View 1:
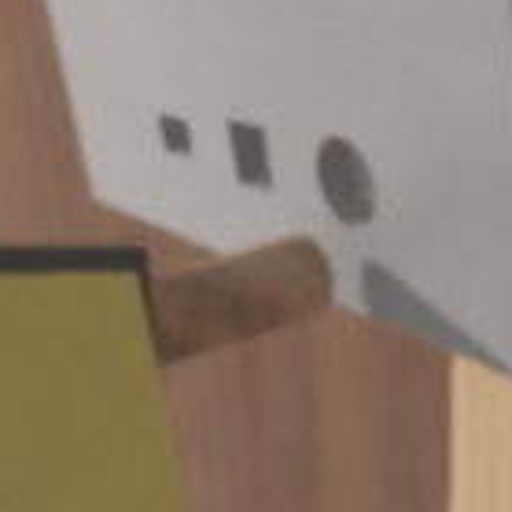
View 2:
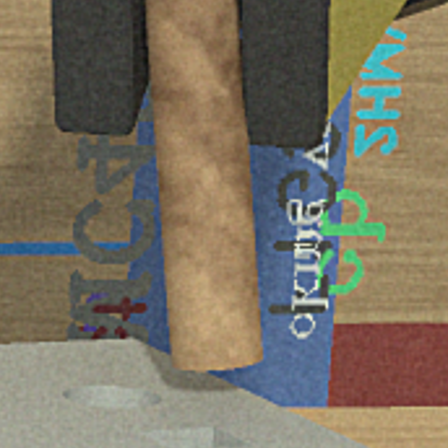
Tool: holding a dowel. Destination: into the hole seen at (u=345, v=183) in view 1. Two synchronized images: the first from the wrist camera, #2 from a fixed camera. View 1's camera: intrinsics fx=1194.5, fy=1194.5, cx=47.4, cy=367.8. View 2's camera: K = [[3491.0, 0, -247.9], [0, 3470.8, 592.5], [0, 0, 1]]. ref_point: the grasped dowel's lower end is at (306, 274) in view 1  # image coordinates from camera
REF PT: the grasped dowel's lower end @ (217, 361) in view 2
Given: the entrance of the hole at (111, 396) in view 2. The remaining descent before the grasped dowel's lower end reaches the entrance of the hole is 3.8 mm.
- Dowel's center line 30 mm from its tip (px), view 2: (194, 48)

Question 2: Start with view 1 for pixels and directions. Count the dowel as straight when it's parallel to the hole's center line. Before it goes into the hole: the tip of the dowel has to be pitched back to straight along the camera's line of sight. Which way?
Toward the lens

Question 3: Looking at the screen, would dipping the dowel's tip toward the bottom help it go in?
No

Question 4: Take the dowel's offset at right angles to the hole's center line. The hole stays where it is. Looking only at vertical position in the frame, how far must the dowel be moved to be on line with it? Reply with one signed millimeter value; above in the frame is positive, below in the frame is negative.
+7.0 mm

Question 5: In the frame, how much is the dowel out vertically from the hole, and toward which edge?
7.0 mm, toward the bottom edge
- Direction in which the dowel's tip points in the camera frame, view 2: [0.10, 0.96, 0.25]
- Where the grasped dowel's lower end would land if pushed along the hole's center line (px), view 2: (214, 400)

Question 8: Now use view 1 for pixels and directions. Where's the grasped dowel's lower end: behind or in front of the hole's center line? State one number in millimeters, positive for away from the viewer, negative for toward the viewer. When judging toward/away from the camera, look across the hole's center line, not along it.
6.9
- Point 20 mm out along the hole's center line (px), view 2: (124, 190)
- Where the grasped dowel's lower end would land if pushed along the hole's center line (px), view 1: (337, 261)
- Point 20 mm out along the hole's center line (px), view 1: (167, 253)
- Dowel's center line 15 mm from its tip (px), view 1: (182, 313)
